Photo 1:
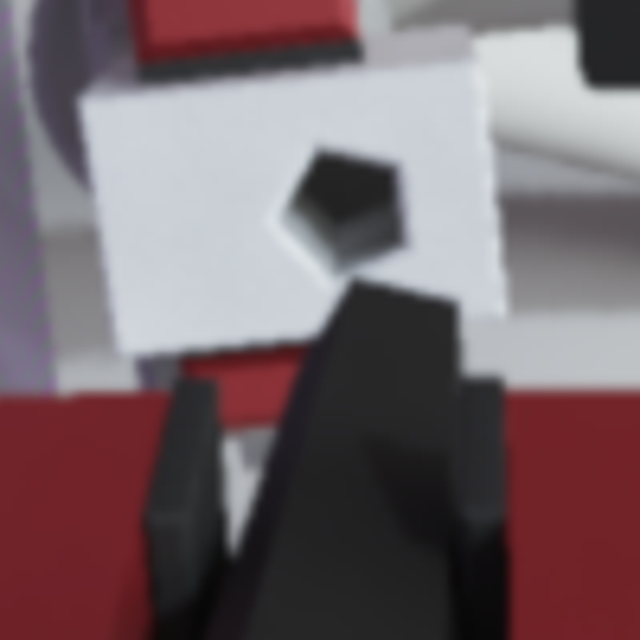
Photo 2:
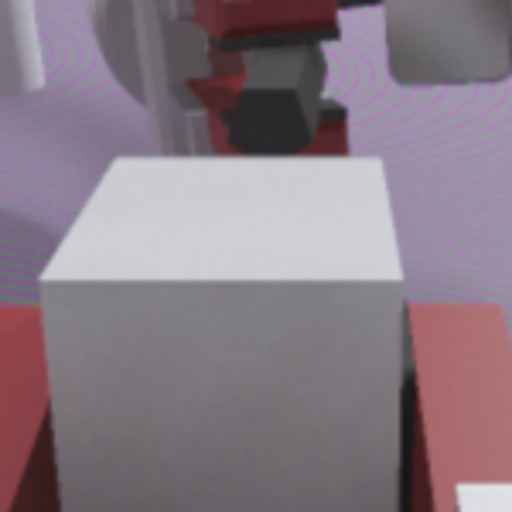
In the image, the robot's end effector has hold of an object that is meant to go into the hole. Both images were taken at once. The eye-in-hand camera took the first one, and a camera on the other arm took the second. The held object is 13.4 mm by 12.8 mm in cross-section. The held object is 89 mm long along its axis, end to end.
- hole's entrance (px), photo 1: [344, 214]
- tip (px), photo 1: [389, 359]
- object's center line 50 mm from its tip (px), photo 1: [358, 536]
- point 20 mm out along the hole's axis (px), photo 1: [341, 250]
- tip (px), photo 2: [269, 127]
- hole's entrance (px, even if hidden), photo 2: [245, 302]
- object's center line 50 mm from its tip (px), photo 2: [287, 81]
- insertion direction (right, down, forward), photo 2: [0.03, 0.41, -0.91]
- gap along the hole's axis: 67.9 mm
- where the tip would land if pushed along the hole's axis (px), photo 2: [245, 262]
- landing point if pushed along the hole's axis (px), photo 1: [386, 209]
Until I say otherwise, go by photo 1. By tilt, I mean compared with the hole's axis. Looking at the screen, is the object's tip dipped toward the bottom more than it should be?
Yes
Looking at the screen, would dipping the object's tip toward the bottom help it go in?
No
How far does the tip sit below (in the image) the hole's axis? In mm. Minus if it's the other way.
-0.4
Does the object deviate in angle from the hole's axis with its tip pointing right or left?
right
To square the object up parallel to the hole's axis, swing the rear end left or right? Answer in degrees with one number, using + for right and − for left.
2
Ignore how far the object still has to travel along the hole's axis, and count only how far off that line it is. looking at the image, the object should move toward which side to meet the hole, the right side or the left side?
the left side
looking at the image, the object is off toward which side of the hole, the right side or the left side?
the right side
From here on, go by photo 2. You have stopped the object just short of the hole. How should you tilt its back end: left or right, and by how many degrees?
Left, 2°
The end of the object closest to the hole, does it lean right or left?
It leans left.
